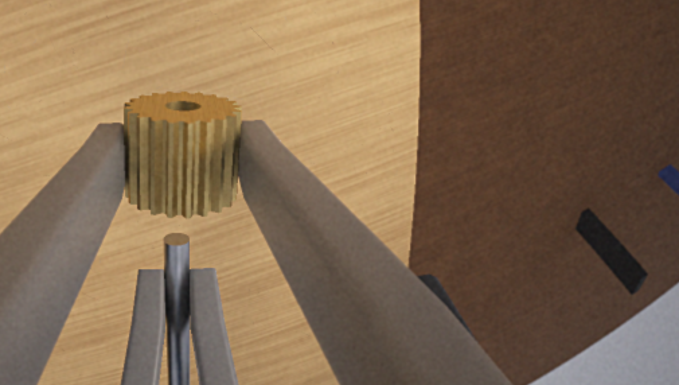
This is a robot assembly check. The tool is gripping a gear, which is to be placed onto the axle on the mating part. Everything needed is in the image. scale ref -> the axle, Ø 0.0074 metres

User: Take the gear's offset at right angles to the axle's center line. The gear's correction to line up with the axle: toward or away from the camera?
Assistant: Away
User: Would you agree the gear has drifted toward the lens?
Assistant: Yes
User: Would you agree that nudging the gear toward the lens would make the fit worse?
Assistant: Yes
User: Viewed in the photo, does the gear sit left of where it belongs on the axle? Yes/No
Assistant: No
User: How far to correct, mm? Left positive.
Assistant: 1.3 mm
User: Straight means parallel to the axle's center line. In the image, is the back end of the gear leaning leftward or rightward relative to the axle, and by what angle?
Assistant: Rightward, 2°
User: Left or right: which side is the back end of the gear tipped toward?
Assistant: Right
